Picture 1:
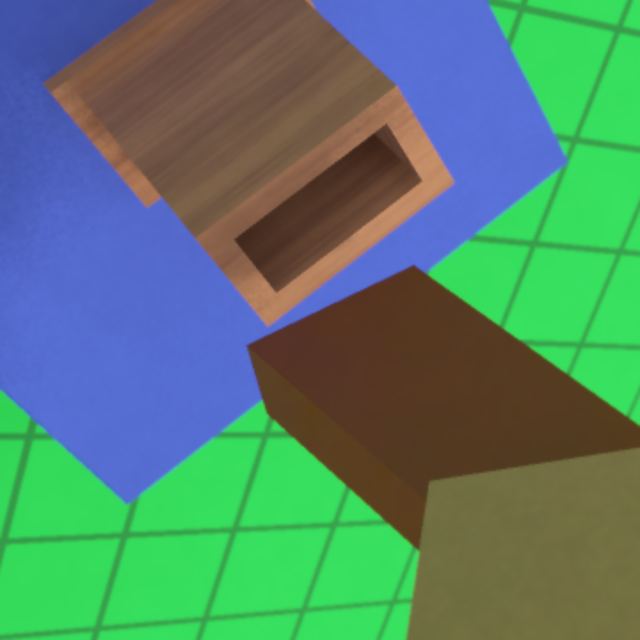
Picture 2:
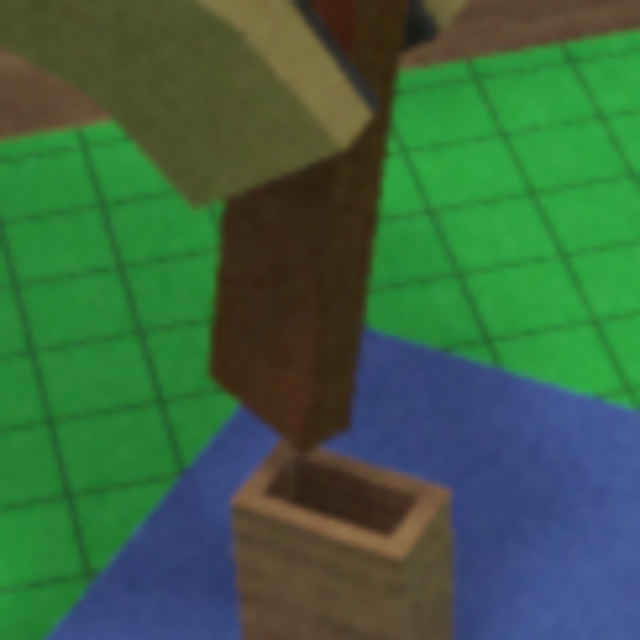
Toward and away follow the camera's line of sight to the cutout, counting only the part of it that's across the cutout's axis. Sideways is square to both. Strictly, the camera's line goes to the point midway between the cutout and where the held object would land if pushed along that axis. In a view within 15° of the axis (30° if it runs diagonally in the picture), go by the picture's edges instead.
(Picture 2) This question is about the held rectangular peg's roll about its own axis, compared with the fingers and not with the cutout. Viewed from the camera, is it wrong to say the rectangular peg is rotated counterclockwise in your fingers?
Yes

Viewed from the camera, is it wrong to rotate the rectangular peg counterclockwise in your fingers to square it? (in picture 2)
No

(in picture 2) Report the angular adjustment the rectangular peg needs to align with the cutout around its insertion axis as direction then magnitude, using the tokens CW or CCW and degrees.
CCW 20

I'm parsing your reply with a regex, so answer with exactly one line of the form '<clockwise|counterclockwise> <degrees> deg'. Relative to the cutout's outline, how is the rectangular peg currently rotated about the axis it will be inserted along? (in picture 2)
clockwise 20 deg

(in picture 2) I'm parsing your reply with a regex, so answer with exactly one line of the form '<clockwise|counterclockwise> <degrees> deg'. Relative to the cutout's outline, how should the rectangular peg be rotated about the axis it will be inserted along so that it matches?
counterclockwise 20 deg

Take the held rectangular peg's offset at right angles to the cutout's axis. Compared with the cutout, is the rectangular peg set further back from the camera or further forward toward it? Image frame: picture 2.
Further back

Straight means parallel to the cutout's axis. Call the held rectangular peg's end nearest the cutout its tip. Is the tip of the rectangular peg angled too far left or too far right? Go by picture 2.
Too far left

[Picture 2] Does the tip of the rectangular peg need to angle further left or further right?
Further right

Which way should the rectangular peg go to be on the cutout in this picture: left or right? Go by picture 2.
right

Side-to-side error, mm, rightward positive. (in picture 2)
-6.6 mm
